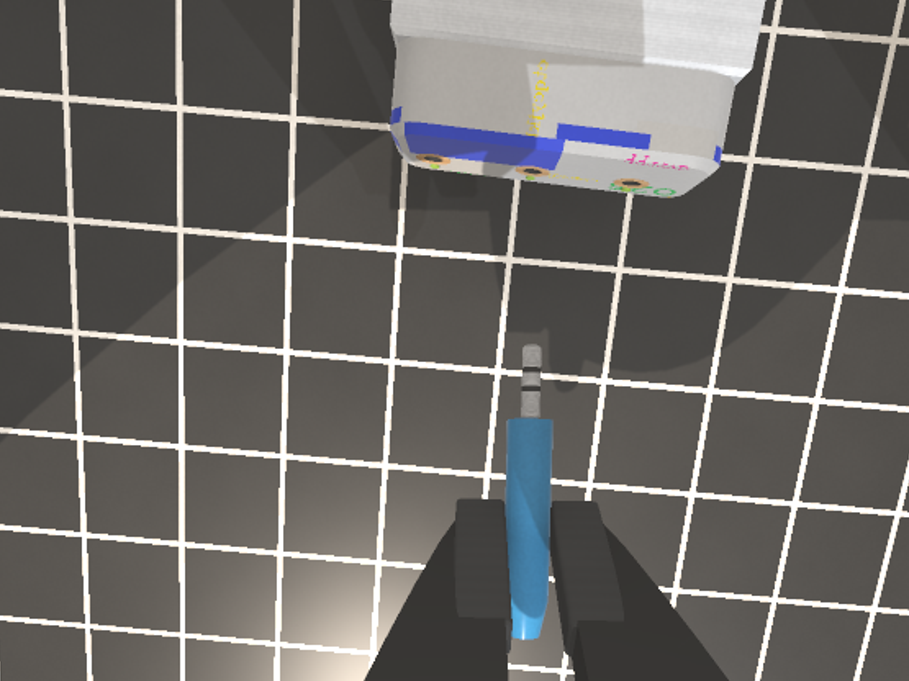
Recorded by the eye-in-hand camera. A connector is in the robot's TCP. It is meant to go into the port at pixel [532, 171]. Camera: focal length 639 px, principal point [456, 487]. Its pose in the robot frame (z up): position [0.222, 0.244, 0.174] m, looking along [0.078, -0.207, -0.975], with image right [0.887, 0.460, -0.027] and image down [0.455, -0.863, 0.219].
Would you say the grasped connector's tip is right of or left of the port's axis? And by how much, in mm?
right, 5 mm
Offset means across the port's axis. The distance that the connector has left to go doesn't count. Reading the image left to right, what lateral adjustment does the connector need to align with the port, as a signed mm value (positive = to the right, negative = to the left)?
-5 mm
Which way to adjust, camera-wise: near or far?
Far.
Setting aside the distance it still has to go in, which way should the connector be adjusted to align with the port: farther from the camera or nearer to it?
Farther
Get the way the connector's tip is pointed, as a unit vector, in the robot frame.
[-0.44, 0.88, -0.18]
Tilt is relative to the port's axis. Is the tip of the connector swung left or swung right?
It's swung left.
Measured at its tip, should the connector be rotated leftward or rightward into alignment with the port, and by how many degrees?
Rightward, 6°
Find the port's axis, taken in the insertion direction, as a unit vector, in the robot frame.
[-0.35, 0.94, 0.00]
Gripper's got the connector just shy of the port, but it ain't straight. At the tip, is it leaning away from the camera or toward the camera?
Away
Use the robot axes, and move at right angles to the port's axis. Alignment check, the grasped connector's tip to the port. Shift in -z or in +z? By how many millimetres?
-z, 22 mm
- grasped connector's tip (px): [532, 345]
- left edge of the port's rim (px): [522, 170]
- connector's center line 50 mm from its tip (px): [525, 607]
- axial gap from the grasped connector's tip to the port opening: 35 mm
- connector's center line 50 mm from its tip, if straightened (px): [497, 592]
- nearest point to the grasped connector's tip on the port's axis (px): [509, 343]
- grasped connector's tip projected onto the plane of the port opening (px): [561, 141]
